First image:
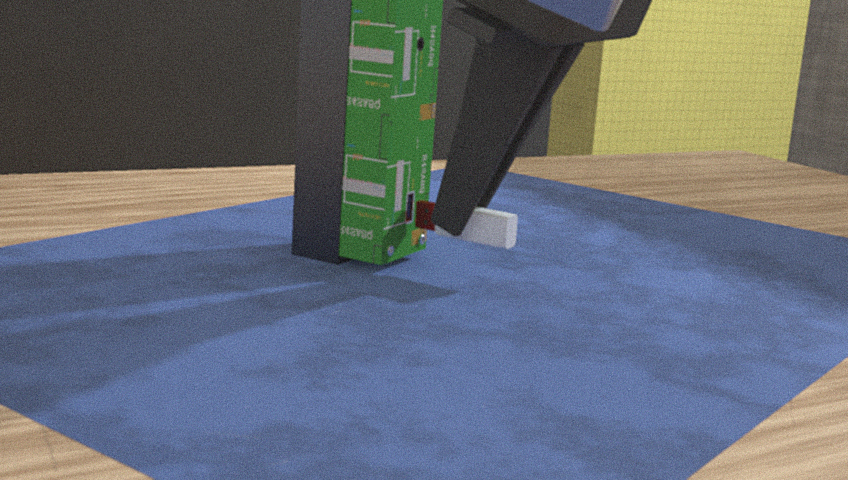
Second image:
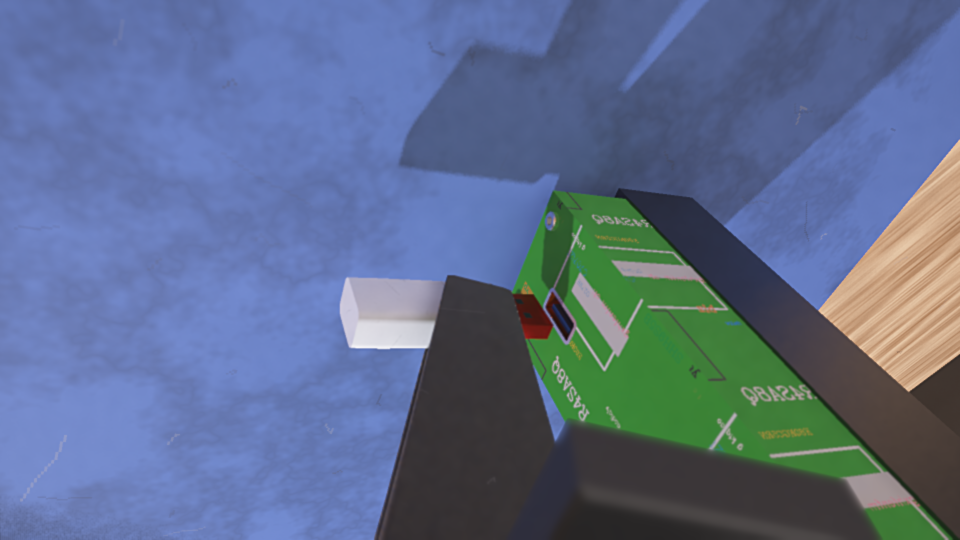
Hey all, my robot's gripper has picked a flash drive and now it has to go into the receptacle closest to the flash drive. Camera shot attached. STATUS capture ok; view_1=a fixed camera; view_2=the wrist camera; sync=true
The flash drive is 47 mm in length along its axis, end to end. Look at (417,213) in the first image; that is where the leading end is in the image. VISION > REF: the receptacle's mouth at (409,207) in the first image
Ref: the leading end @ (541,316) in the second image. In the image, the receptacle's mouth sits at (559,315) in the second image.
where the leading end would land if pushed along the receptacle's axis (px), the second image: (551,316)
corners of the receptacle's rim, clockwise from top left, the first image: (407,194), (413,192), (411,220), (405,222)
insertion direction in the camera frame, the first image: [-0.86, -0.18, 0.48]
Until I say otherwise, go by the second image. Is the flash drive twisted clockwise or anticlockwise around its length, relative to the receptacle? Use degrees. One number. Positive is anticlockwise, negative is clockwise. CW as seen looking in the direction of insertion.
1
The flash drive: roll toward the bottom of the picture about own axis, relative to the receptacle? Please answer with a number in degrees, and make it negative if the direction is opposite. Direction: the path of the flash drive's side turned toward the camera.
-1
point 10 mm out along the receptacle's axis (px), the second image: (522,314)
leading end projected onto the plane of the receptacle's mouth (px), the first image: (412,212)
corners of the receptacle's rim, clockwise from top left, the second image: (552,290), (575,324), (566,342), (544,307)
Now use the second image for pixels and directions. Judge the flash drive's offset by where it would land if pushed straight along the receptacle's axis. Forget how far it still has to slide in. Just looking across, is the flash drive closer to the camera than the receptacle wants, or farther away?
farther away
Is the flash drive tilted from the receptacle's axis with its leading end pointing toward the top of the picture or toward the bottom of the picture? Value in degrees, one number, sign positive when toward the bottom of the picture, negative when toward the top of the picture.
0
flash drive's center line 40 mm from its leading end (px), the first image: (497,229)
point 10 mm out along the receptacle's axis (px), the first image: (429,211)
